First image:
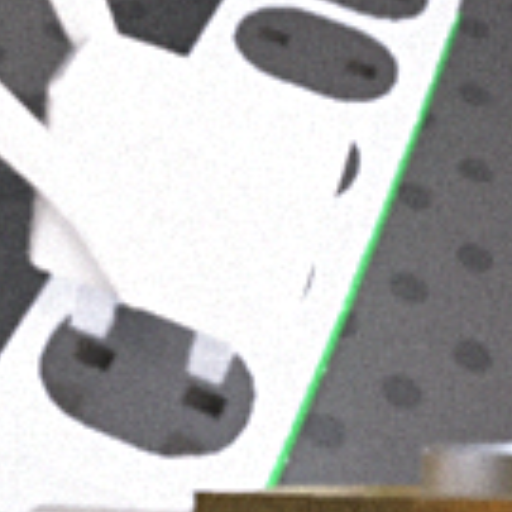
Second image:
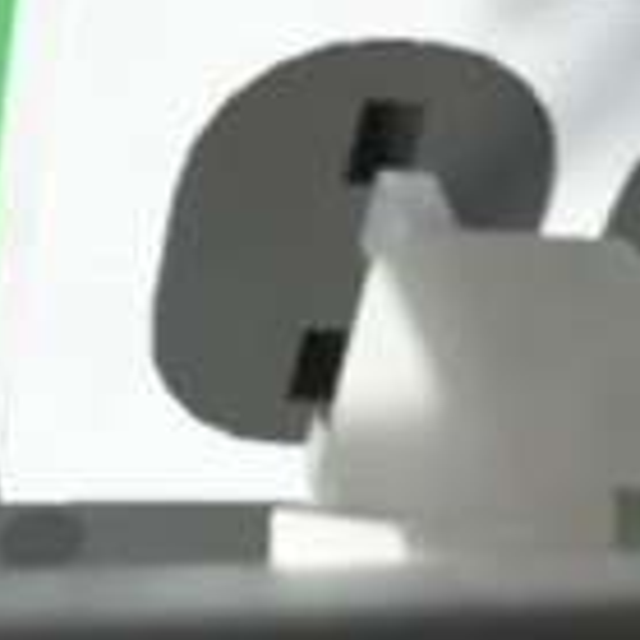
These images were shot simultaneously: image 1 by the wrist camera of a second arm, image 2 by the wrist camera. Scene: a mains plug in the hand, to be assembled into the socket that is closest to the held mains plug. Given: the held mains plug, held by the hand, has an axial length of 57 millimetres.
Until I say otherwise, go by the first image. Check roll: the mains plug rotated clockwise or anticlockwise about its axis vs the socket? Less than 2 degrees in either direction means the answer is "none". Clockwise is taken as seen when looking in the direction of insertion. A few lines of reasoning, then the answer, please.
Across its tip, its midline runs from (74, 319) to (223, 379)
Matched to the socket, that would run from (75, 319) to (223, 379)
So it's rolled about 0°
Final answer: none
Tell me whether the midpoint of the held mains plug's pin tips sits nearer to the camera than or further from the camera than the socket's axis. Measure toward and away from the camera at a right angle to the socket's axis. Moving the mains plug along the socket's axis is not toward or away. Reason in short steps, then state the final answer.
The first image: tip at (148, 349), socket at (148, 377)
The second image: tip at (360, 327), socket at (353, 260)
Let g be the gap along the axis, d the offset away from the first image's camera, and s the offset to the right in the first image
s ≈ -1.2 mm
In the first image it looks 4.8 mm out along the axis: 0.65 g + 0.76 d = 4.8
In the second image it looks -1.6 mm across the axis (right is positive): 0.93 d - 0.37 s = -1.6
Solving: g = 10.0 mm, d = -2.2 mm
Final answer: Nearer
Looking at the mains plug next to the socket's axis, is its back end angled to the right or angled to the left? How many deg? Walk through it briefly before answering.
Tip at (148, 349)
50 mm back along its center line: (196, 132)
If it were straight, that would be at (199, 134)
The difference has a component of 4.0 px to the left
At about 6.67 px/mm, that's 4.0 / 6.67 = 0.6 mm
Its back end leans asin(0.6 / 50) = 1° that way, so its tip points to the right
Final answer: Left, 1 degree
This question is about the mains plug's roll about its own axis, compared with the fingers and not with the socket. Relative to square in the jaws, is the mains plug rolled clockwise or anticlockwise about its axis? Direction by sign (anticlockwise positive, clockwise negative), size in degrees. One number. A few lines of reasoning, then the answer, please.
Across its tip, its midline runs from (74, 319) to (223, 379)
Square in the fingers, that would run from (74, 319) to (223, 379)
So it's rolled about 0°
Final answer: 0
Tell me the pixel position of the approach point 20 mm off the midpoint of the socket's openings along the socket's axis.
(166, 303)
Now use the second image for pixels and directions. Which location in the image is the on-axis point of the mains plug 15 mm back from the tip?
(416, 455)
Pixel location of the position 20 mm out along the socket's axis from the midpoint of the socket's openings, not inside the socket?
(423, 420)
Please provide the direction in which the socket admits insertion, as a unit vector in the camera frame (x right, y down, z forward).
[-0.26, -0.65, 0.71]
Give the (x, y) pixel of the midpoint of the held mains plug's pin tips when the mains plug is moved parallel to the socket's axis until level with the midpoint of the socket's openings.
(328, 251)
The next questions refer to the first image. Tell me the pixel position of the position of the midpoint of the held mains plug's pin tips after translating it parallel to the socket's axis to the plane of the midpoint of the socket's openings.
(139, 384)
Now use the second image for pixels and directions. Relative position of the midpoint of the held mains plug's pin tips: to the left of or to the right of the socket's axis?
Left
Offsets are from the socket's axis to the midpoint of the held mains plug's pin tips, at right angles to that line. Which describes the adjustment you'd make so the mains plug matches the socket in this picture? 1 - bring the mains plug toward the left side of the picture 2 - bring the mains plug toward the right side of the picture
2
